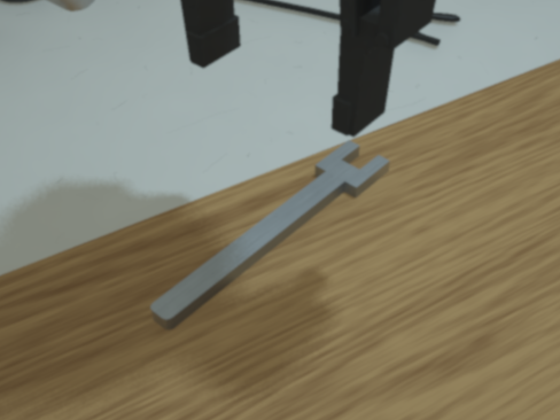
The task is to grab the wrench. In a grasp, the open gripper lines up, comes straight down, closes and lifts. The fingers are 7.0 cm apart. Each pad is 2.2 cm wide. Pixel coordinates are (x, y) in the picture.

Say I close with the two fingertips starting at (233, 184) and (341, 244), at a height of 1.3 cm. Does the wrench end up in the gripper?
No
